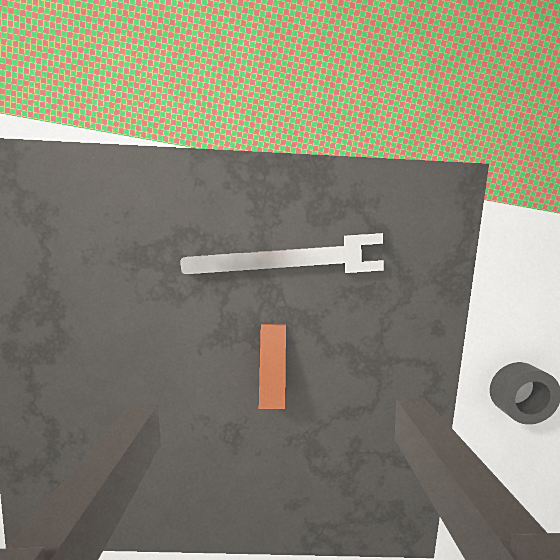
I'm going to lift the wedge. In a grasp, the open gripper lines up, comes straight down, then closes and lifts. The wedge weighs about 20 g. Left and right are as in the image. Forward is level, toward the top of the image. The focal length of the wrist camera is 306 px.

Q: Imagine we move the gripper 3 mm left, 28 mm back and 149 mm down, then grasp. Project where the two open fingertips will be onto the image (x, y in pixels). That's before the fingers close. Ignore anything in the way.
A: (219, 352) and (326, 350)

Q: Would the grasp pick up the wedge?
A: Yes.

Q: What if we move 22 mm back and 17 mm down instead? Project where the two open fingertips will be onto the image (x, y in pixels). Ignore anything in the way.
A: (176, 443) and (378, 438)

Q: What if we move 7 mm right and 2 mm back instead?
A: (178, 427) and (411, 421)
